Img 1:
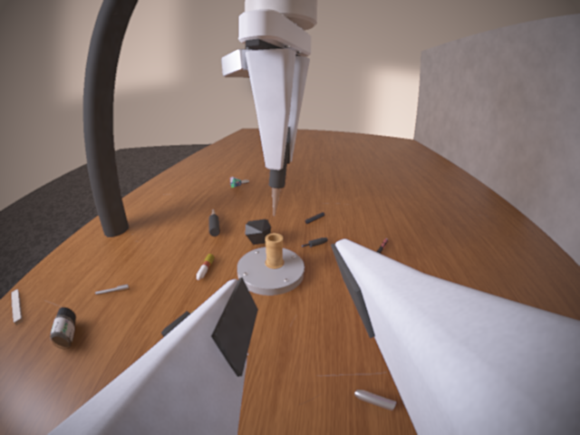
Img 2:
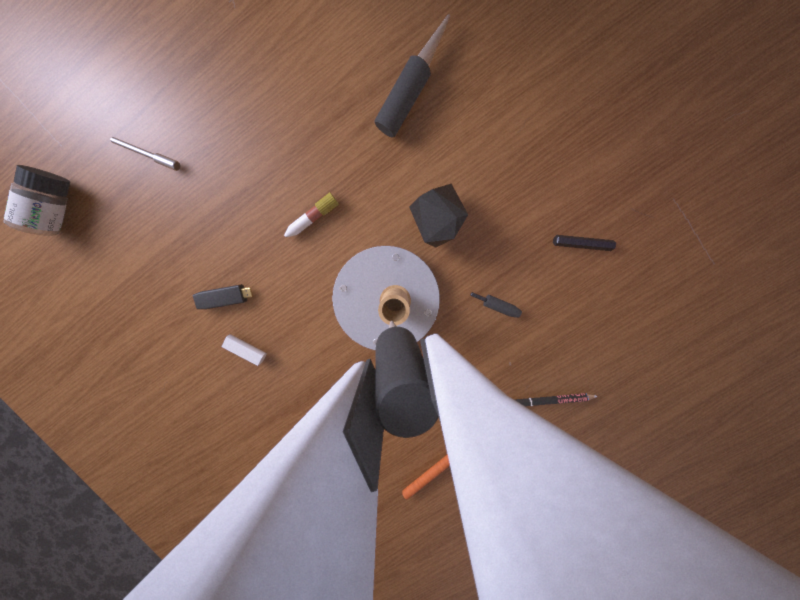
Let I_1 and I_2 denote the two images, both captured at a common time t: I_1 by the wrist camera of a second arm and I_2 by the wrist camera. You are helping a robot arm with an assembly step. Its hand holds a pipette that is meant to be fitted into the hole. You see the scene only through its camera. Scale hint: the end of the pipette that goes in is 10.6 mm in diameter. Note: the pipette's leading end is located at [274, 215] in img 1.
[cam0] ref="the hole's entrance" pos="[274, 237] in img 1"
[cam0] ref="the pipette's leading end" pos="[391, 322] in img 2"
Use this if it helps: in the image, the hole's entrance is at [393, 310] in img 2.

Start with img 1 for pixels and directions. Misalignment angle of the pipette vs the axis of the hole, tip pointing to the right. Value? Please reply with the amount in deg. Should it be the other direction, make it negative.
-5

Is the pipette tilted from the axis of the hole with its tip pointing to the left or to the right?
Left

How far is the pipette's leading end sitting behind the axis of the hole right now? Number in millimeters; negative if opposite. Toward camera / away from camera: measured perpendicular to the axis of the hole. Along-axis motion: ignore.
-1

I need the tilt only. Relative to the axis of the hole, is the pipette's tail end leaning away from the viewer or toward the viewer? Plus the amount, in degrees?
2 degrees away

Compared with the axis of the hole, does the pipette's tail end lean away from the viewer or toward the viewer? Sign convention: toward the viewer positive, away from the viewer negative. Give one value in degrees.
-2
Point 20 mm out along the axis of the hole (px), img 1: [274, 223]
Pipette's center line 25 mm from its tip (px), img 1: [276, 195]
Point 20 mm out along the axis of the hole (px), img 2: [392, 317]
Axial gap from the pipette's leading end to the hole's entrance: 30 mm
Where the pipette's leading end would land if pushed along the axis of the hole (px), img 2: [393, 311]
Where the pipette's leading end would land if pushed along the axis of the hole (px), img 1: [274, 238]
